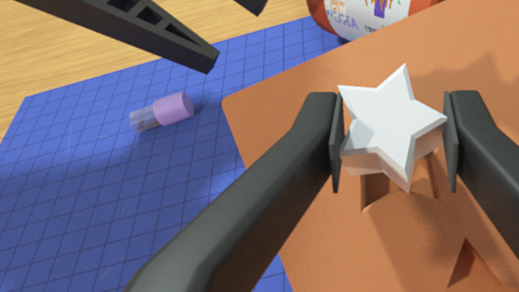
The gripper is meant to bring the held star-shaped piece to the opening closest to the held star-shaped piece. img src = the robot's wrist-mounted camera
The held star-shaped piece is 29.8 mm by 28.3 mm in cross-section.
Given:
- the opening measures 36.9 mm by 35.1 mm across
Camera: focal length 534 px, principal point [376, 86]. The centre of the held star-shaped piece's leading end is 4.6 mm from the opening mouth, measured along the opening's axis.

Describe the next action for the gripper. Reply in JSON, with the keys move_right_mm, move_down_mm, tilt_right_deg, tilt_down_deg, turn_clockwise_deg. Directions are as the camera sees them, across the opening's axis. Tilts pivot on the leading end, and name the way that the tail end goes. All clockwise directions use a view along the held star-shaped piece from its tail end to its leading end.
{"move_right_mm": 0.6, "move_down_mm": 1.3, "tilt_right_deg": 2, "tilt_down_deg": -1, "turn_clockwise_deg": -25}
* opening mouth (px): [394, 153]
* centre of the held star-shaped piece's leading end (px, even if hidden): [392, 146]
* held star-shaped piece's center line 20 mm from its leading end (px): [389, 131]
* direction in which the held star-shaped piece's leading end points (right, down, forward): [0.06, 0.30, 0.95]
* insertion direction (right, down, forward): [0.03, 0.32, 0.95]
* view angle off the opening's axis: 11°
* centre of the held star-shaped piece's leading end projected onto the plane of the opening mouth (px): [392, 149]
